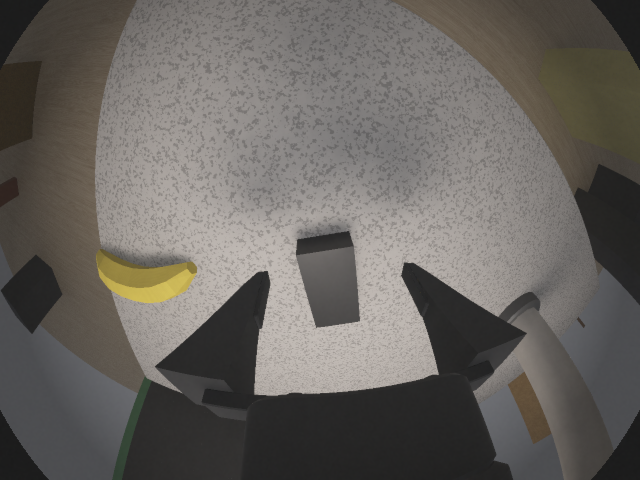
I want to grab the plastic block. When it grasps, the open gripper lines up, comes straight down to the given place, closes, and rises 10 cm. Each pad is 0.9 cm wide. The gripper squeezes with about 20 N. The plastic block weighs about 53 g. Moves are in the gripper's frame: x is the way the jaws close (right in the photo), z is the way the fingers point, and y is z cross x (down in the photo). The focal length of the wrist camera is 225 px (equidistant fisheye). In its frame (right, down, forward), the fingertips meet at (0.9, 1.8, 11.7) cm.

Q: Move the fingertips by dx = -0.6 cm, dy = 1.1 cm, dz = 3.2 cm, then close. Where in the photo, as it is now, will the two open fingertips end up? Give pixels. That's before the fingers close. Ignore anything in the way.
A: (270, 259) and (376, 253)

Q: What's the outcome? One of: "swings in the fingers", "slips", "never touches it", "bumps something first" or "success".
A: success
